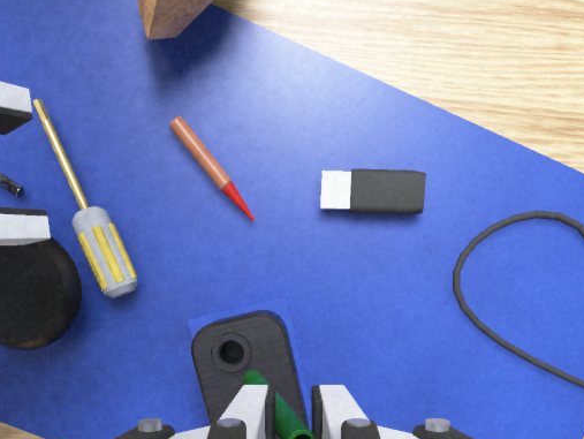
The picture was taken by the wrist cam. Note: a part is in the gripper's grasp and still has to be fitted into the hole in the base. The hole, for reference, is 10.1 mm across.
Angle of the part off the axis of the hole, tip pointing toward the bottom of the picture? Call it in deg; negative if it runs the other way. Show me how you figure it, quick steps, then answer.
Tip at [252, 379]
50 mm back along its center line: [273, 407]
If it were straight, that would be at [241, 406]
The difference has a component of 1.7 px toward the bottom of the picture
At about 2.92 px/mm, that's 1.7 / 2.92 = 0.6 mm
Its back end leans asin(0.6 / 50) = 1° that way, so its tip points toward the top of the picture
Final answer: -1
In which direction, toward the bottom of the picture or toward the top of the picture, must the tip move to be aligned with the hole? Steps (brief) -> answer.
Tip at [252, 379], hole at [230, 353]
Gap along the axis ≈ 17.6 mm
Pushed straight in, it lands at [255, 372]
Its miss has a component of 19.4 px toward the bottom of the picture
Scale that way ≈ 2.2 px/mm
Offset = 19.4 / 2.2 = 8.8 mm
Final answer: Up
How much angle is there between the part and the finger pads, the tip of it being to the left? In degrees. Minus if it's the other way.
12
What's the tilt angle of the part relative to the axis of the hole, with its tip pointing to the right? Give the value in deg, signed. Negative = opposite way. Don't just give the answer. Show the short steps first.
Tip at [252, 379]
50 mm back along its center line: [273, 407]
If it were straight, that would be at [241, 406]
The difference has a component of 31.8 px to the right
At about 2.99 px/mm, that's 31.8 / 2.99 = 10.6 mm
Its back end leans asin(10.6 / 50) = 12° that way, so its tip points to the left
Final answer: -12
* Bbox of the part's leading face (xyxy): [243, 370, 262, 388]
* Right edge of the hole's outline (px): [242, 353]
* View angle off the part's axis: 13 degrees
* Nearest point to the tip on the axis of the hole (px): [226, 358]
